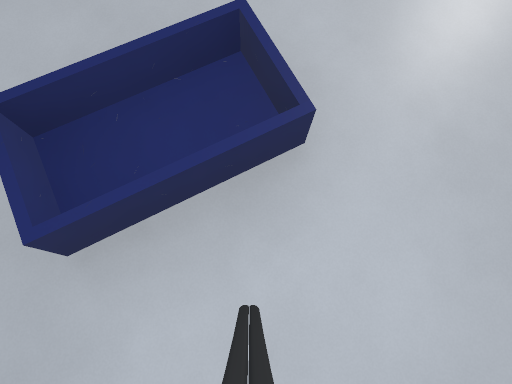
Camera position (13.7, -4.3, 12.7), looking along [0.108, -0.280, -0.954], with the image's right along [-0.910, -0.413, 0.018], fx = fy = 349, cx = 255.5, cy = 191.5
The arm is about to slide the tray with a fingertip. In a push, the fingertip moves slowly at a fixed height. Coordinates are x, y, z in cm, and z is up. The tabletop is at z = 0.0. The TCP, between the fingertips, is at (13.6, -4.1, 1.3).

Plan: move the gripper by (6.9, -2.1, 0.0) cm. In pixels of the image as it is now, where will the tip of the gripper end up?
(96, 165)

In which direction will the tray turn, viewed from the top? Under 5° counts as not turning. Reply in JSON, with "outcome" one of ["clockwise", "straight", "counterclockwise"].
{"outcome": "clockwise"}
